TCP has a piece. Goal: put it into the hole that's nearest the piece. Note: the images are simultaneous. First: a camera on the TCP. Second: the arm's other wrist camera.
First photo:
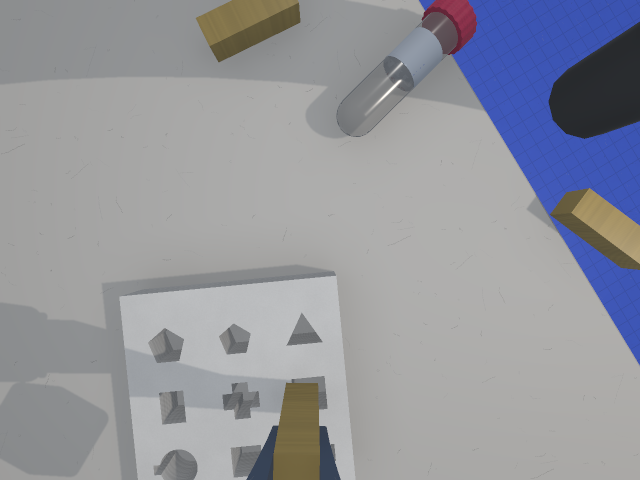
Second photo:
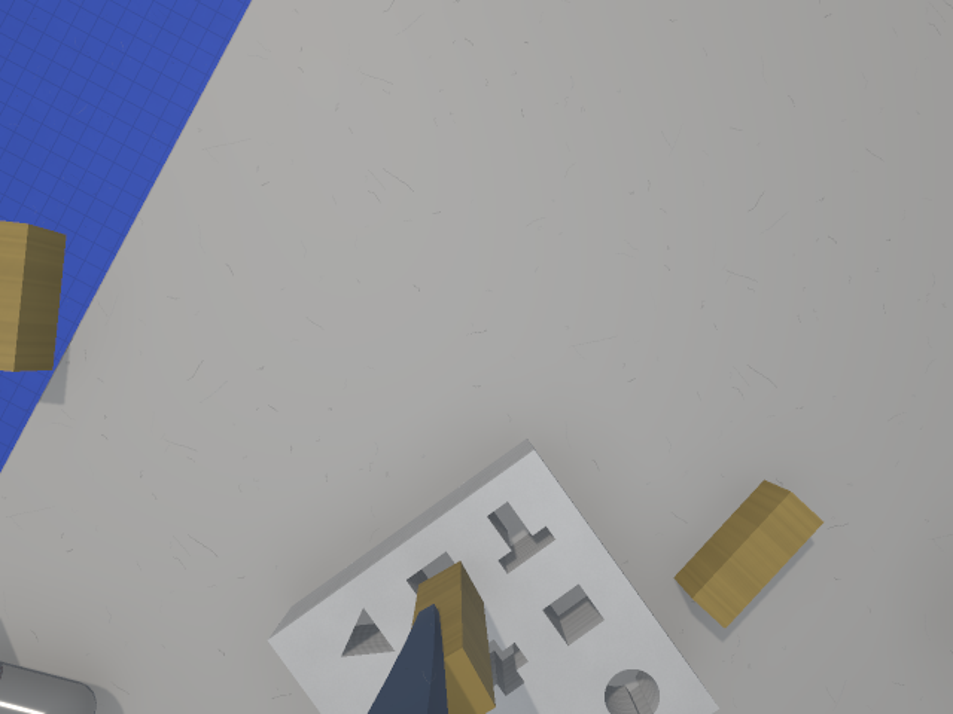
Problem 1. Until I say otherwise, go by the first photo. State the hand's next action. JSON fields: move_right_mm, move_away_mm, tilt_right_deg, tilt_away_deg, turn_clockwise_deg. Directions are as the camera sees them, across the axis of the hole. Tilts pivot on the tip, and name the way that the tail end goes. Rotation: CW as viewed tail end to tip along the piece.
{"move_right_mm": 4.4, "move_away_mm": -2.7, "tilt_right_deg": -1, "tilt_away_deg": -2, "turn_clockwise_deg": -7}

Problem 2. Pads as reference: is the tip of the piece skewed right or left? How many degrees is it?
0°

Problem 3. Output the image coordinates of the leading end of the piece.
[301, 398]

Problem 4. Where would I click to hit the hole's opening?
[309, 394]

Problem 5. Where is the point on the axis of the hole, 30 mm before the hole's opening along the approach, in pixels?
[308, 422]

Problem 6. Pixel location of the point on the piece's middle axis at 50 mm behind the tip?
[297, 458]

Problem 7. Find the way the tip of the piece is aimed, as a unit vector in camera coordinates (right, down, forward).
[-0.02, -0.05, 1.00]

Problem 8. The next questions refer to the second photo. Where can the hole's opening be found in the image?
[440, 585]

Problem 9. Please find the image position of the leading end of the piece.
[451, 593]

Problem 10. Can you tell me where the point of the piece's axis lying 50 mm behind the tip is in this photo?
[449, 671]

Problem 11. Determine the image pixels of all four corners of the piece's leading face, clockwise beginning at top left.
[418, 584], [460, 560], [483, 601], [441, 626]

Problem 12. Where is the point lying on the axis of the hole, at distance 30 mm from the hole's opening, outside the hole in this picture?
[434, 627]

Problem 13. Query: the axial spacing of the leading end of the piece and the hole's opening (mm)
0.6 mm

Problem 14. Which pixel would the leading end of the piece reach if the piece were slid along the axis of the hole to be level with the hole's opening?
[451, 592]

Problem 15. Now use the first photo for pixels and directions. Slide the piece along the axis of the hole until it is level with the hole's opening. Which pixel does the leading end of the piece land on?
[301, 398]
